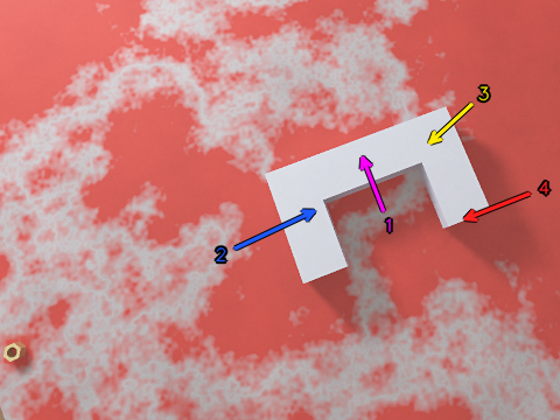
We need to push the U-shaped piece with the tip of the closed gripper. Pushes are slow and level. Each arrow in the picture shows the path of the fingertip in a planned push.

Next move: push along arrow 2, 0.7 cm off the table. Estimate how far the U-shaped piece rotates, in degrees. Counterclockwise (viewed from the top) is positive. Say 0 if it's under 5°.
0
